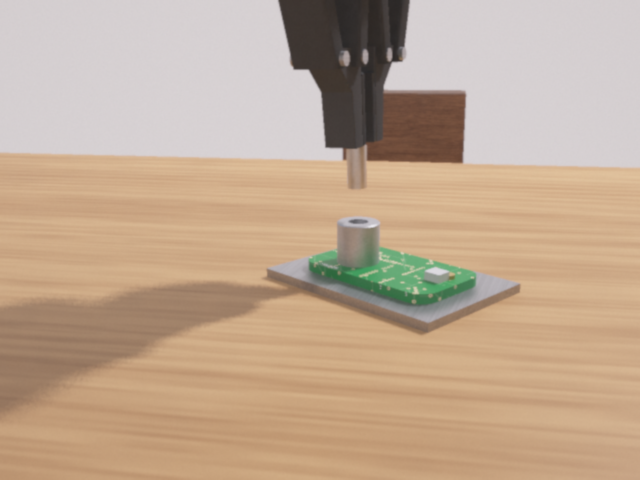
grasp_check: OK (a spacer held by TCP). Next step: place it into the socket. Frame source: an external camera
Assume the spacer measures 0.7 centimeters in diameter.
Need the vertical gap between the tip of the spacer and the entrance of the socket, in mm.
11.8
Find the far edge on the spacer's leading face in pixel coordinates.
(357, 185)
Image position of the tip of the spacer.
(357, 187)
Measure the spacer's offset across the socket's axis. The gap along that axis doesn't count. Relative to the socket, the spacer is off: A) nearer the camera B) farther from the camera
B
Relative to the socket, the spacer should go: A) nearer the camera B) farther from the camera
A
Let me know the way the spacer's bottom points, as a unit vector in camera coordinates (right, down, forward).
[0.04, 0.97, 0.26]
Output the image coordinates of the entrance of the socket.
(358, 221)
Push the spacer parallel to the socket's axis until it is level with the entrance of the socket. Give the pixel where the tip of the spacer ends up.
(357, 219)
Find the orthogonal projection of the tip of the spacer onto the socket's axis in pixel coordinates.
(358, 189)
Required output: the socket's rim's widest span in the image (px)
21
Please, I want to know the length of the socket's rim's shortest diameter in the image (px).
5
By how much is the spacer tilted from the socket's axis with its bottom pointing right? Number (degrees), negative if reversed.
2
